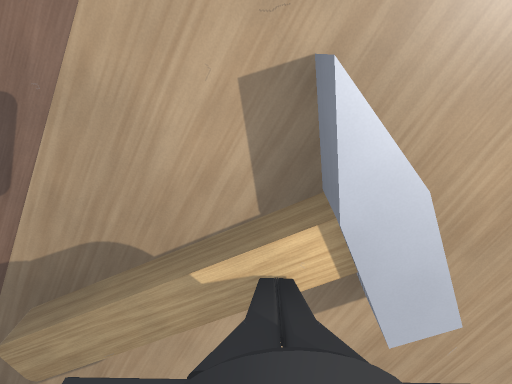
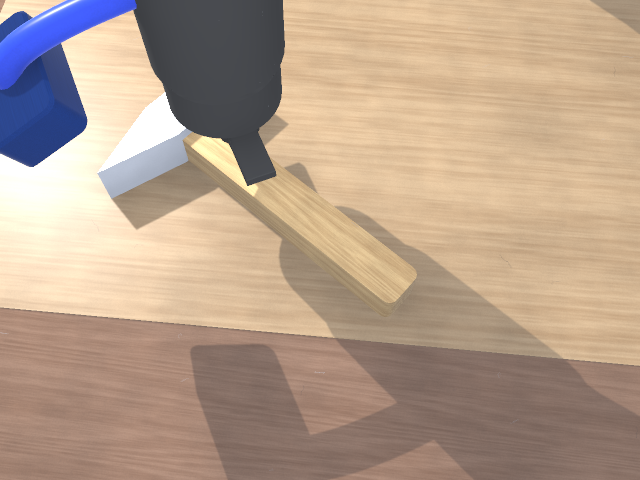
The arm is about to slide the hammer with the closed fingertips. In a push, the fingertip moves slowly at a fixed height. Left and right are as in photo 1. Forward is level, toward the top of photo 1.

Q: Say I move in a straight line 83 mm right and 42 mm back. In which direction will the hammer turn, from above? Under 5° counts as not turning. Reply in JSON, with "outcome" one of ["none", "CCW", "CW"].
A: {"outcome": "CCW"}

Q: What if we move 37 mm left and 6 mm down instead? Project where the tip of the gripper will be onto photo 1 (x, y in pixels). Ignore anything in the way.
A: (190, 271)

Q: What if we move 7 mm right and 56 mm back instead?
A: (287, 370)

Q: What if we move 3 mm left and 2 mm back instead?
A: (268, 284)
